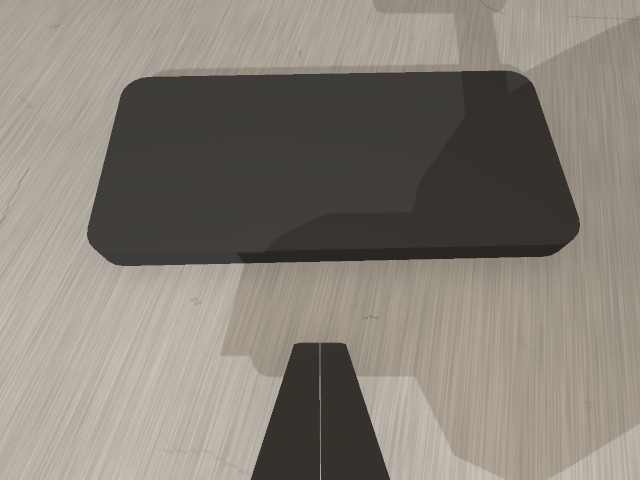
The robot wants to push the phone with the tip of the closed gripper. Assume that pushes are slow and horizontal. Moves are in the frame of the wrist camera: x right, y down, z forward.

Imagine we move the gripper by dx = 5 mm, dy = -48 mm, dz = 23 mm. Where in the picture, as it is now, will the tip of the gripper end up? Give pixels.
(334, 193)

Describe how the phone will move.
It slides along with almost no turn.

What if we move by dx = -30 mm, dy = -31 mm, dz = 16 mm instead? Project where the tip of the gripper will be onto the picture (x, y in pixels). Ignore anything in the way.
(227, 243)

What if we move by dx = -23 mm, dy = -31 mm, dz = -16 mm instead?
(224, 241)
